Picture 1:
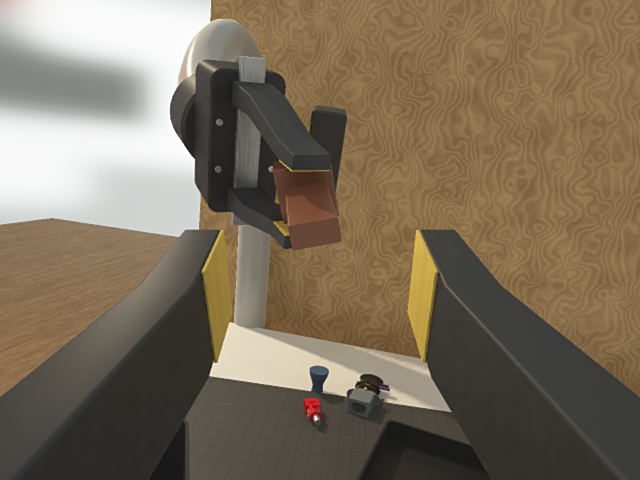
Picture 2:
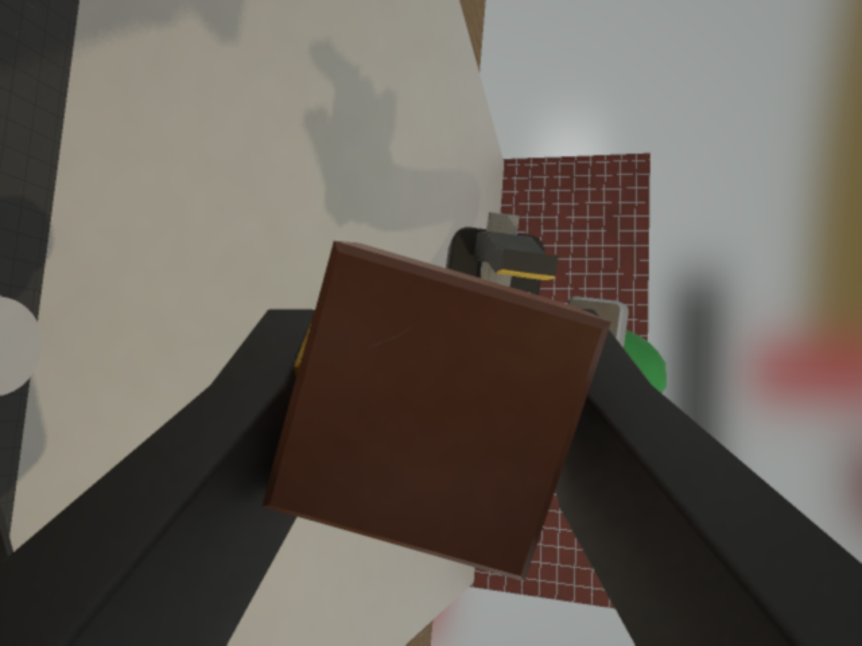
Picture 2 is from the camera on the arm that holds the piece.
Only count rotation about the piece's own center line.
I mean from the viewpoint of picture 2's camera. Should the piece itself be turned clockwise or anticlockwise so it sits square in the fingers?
Anticlockwise
